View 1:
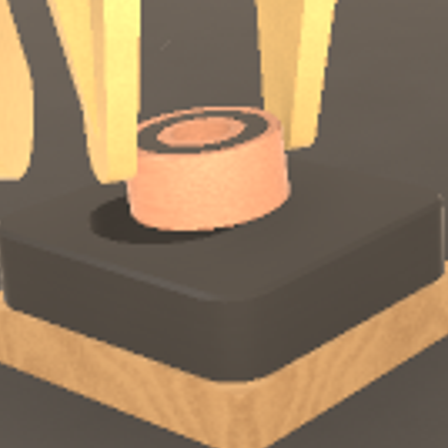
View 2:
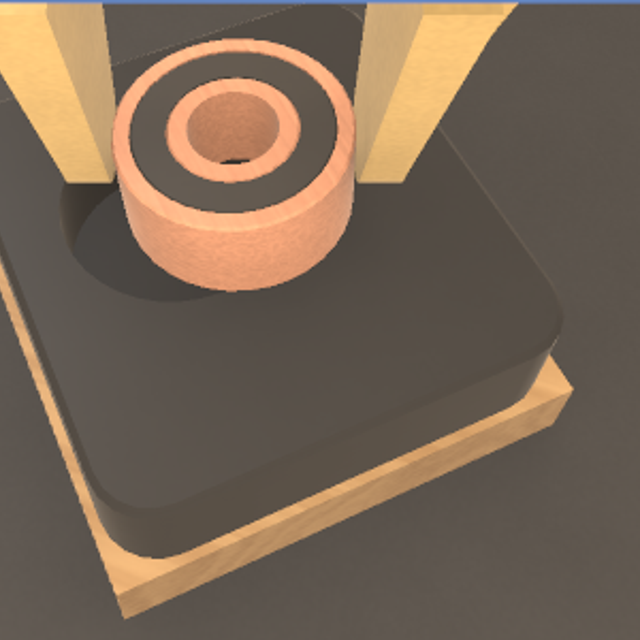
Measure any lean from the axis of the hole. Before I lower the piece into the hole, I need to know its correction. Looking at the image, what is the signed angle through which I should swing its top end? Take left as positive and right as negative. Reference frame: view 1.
-3°

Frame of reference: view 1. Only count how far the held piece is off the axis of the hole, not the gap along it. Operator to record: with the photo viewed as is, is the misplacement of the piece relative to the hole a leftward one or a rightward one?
Rightward

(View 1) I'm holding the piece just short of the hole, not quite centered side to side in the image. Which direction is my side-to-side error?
Rightward.

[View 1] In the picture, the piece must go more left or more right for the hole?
More left

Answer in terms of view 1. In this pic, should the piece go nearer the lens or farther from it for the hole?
Nearer
